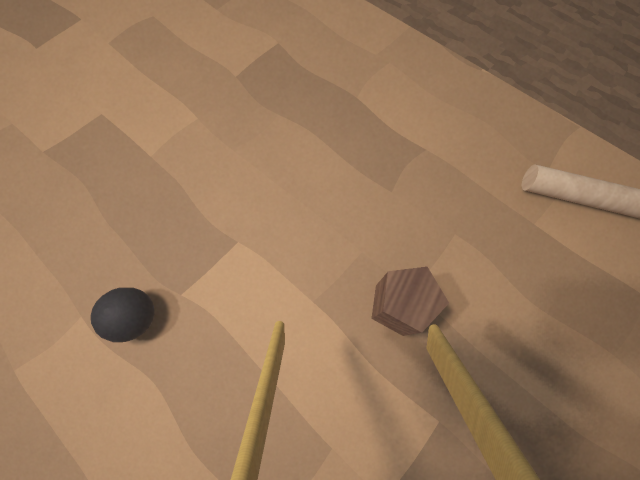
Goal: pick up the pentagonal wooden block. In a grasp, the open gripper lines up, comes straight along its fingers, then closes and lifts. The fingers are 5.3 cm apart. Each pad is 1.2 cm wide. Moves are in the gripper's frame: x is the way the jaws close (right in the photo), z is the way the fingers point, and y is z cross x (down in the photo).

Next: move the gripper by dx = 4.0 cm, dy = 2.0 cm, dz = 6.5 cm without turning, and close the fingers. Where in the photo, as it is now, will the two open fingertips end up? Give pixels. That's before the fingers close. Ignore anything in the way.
[365, 303] and [455, 305]

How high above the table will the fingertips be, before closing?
2.3 cm

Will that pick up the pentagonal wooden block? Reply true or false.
true

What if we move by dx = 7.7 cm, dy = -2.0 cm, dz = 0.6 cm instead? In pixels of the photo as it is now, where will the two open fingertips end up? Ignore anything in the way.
[491, 282] and [634, 285]
